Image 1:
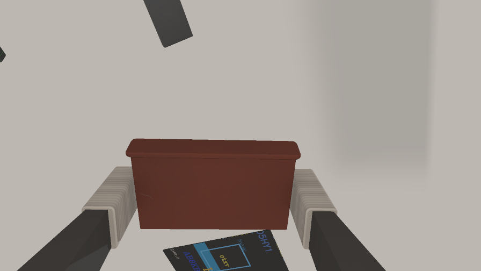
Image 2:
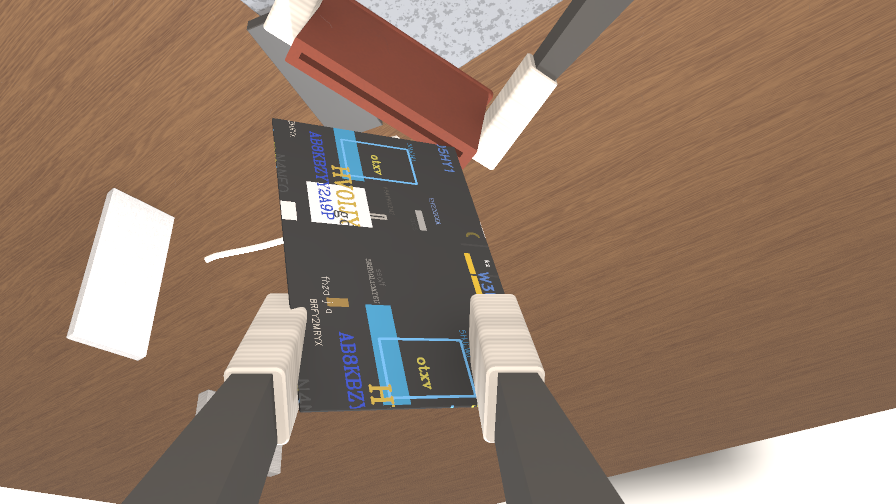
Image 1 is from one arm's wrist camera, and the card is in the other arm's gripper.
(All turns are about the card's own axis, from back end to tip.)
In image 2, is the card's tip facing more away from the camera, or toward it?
away
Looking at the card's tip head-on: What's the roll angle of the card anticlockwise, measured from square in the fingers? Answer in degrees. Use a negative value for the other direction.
+20
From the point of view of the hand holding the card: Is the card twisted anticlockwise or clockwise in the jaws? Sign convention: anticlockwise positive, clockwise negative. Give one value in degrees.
-20
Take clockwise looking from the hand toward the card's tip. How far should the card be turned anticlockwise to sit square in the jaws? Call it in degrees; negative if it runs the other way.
+20
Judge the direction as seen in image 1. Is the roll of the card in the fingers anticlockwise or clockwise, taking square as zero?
anticlockwise
